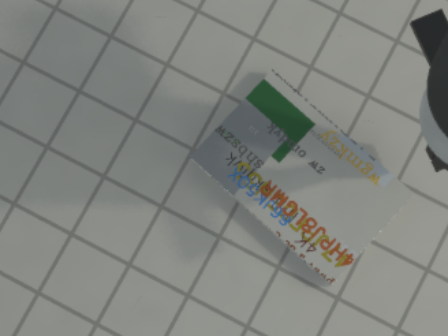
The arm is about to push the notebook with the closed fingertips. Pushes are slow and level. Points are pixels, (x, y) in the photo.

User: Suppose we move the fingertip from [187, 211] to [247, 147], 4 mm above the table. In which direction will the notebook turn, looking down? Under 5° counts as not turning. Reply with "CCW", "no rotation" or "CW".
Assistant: CW
